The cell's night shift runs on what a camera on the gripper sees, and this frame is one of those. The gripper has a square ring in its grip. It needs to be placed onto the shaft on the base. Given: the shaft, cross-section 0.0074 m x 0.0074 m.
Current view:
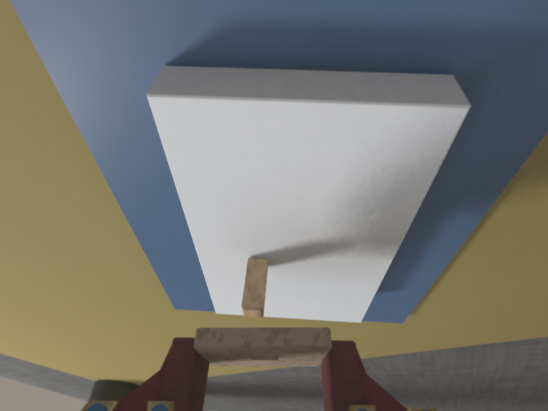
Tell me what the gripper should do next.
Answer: Swing the square ring's back end 4 degrees left and 7 degrees to the near side, pivoting on its leading end. Shift the square ring 5 mm left and 7 mm to the far side. Then push it straight on.
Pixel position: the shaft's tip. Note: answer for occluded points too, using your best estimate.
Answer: [252, 313]
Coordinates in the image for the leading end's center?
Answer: [264, 341]
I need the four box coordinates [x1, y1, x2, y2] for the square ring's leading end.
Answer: [194, 326, 331, 352]
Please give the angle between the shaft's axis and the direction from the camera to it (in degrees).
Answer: 67 degrees
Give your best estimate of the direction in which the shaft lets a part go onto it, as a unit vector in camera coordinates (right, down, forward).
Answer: [0.06, -0.75, 0.66]
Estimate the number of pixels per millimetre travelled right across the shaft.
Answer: 2.9
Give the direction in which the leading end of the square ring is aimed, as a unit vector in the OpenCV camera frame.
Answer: [0.00, -0.83, 0.55]
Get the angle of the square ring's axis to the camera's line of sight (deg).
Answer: 79 degrees
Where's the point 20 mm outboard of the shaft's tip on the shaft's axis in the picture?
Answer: [245, 377]
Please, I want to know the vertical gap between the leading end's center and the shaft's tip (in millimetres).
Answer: 11 mm
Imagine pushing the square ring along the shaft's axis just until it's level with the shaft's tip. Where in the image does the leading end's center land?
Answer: [267, 305]
